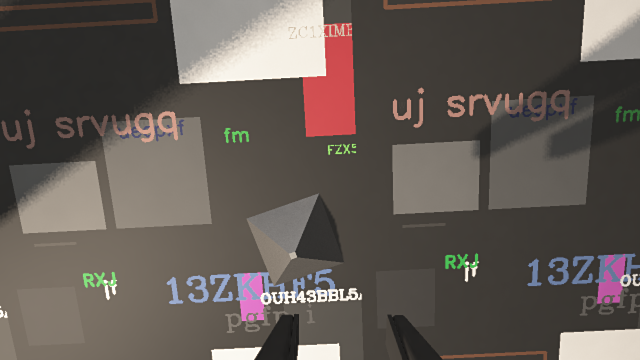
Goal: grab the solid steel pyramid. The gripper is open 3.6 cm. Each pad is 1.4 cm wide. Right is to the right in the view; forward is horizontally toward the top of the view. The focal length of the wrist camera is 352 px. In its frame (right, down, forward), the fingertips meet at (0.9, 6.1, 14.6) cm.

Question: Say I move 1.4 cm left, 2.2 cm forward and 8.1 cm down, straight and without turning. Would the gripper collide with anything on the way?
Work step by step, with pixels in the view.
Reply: Path of the gripper's tip: (342, 328) to (313, 220)
Height above the table: 10.9 cm to 2.8 cm
Nothing is in the way.
Answer: No

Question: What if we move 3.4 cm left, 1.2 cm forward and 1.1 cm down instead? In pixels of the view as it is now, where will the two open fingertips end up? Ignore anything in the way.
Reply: (221, 289) and (303, 289)
